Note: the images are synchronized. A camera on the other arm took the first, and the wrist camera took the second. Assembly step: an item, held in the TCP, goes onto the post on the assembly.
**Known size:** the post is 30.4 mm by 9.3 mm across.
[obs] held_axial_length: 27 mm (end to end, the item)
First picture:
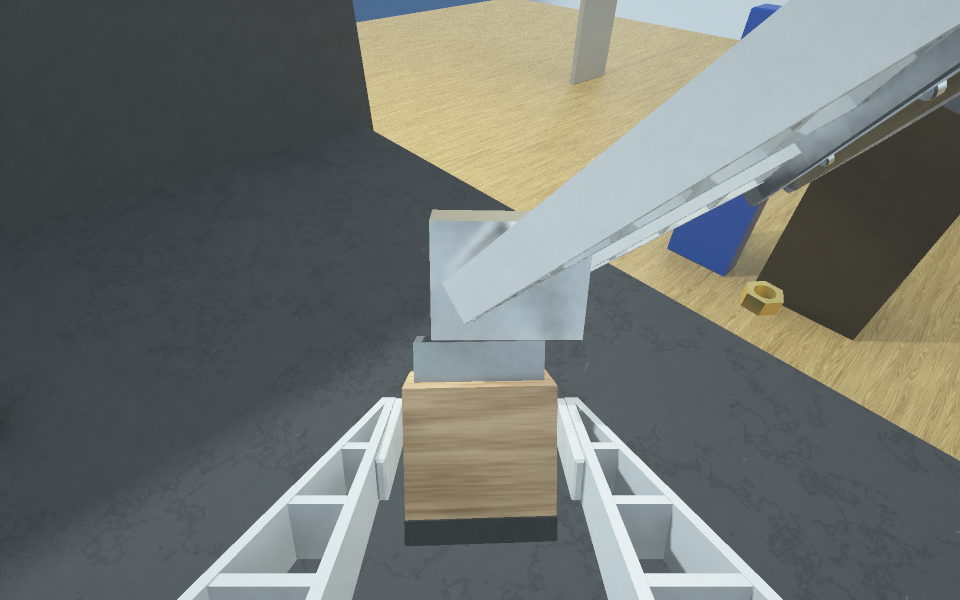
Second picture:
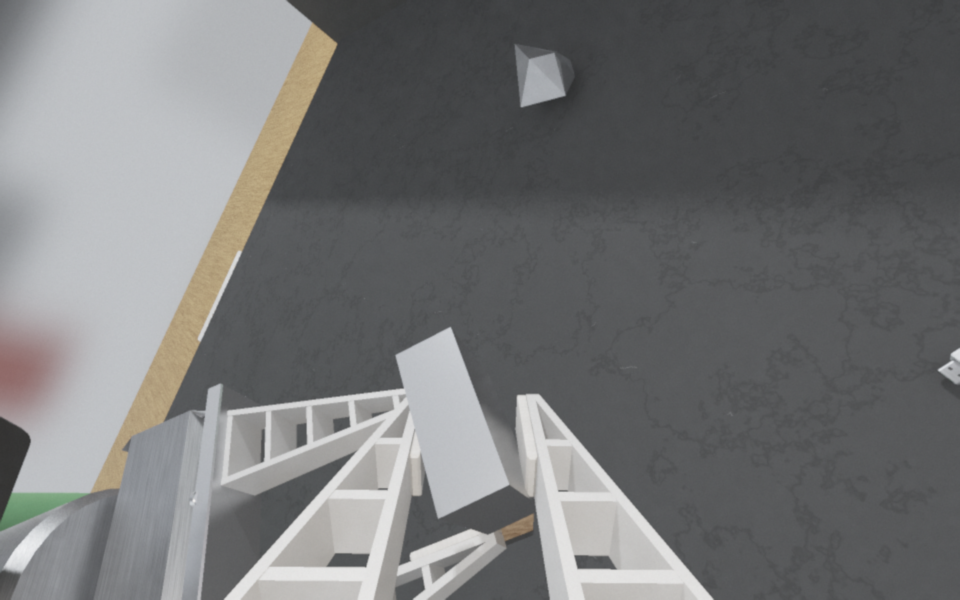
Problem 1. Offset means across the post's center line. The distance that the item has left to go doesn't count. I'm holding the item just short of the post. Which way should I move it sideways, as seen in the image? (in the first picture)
Left.
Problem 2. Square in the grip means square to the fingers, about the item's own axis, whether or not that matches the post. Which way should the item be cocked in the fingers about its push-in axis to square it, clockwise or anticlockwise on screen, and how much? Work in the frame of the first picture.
clockwise, 20°
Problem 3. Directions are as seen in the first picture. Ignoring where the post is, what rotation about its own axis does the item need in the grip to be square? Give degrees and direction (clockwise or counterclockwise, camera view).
20° clockwise
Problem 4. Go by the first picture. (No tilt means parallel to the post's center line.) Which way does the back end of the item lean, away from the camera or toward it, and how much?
Toward the camera, 15 degrees.
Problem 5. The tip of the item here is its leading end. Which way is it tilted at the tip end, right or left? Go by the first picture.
left
